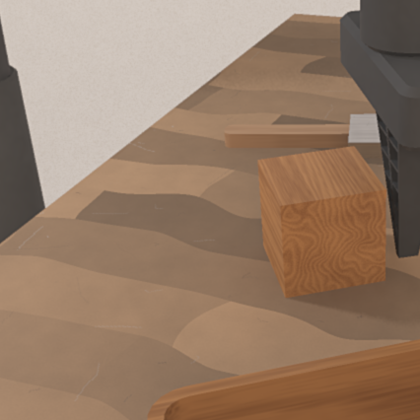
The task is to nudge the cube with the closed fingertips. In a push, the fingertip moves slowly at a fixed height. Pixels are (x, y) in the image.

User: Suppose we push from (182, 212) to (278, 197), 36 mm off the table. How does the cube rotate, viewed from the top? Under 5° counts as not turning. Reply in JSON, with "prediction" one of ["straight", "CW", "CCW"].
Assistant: {"prediction": "CW"}
